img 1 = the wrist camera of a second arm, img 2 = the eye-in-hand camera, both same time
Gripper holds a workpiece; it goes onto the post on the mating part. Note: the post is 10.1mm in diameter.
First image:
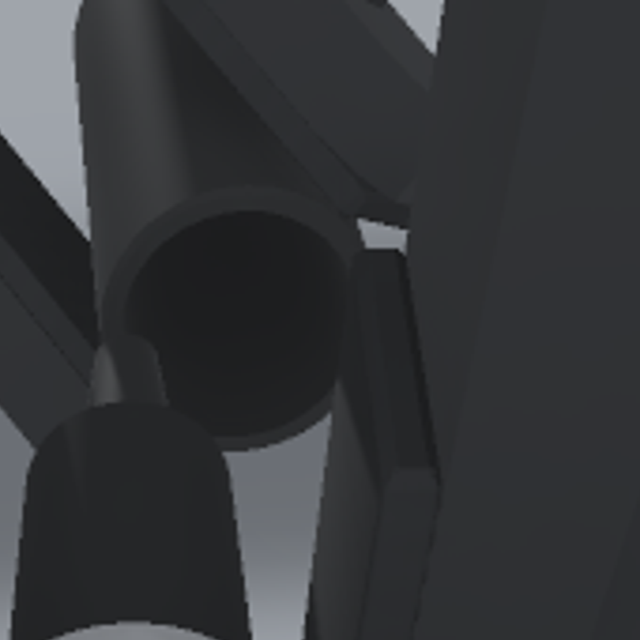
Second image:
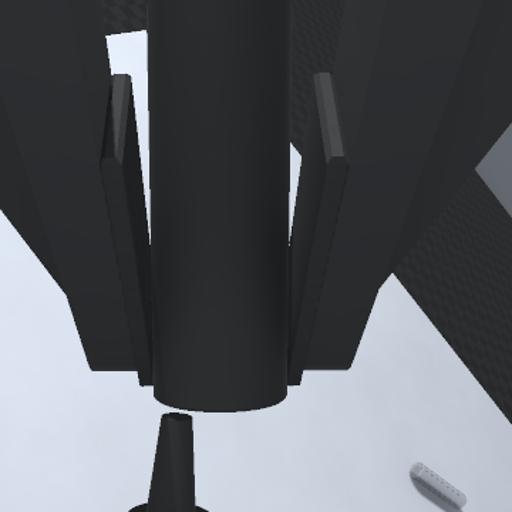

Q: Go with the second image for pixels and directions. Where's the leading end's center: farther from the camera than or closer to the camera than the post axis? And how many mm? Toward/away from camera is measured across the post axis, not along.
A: Farther, 3.7 mm
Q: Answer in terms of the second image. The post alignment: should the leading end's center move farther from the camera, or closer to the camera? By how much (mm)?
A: Closer, 3.7 mm
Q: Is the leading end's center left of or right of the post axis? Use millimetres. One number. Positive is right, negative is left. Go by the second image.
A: 4.1
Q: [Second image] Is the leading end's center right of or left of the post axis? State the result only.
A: Right
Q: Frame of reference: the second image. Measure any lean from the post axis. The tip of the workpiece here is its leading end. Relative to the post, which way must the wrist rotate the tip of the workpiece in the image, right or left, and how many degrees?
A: Left, 4 degrees
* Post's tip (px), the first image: (126, 362)
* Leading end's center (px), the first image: (239, 329)
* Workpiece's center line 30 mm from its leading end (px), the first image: (190, 90)
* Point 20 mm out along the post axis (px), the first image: (123, 166)
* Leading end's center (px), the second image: (220, 396)
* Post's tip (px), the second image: (177, 416)
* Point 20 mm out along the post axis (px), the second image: (190, 206)
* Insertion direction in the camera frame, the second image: [-0.07, 0.99, 0.15]
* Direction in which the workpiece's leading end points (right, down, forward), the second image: [0.00, 0.99, 0.15]
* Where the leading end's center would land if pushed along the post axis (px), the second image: (219, 409)
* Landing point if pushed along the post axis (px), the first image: (241, 345)
